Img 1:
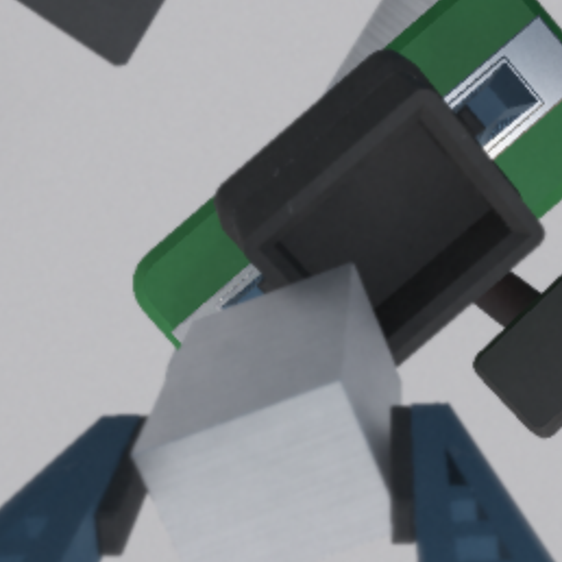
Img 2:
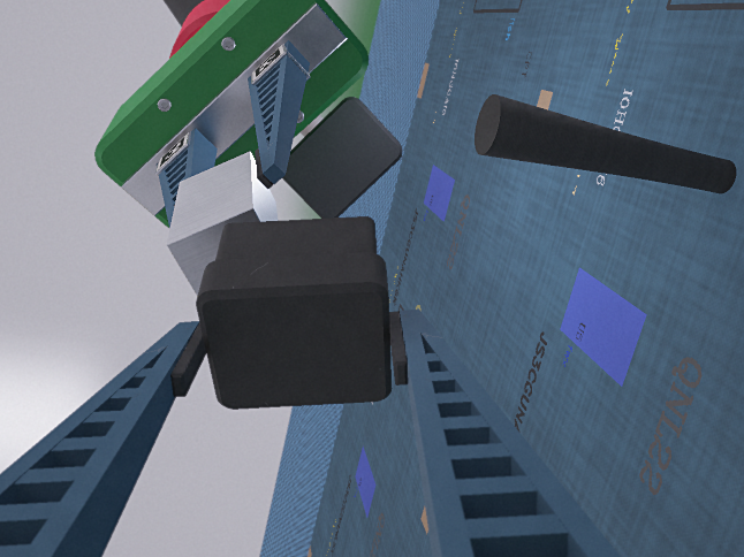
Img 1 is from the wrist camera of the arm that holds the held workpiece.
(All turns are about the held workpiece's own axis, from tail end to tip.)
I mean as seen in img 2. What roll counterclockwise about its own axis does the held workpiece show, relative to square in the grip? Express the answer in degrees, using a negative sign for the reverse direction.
-19.0
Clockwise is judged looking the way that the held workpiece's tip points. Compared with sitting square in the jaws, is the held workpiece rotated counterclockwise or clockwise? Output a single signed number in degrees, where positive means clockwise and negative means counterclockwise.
-19.0
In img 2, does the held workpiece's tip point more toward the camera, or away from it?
Toward
